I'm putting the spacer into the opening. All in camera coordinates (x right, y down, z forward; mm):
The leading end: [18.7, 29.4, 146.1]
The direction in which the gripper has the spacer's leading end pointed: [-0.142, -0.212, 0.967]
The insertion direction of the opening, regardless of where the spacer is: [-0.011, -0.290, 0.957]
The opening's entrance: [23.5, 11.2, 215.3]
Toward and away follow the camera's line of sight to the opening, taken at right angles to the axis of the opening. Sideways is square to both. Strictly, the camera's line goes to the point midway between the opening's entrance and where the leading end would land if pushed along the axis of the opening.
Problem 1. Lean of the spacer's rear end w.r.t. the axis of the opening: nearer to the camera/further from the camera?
nearer
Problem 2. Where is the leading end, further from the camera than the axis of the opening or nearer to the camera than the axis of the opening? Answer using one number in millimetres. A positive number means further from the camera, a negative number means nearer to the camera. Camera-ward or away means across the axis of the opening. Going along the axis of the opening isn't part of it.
-4
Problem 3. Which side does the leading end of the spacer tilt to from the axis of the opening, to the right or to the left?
left
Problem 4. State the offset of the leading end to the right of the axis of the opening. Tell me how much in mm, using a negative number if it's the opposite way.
-4
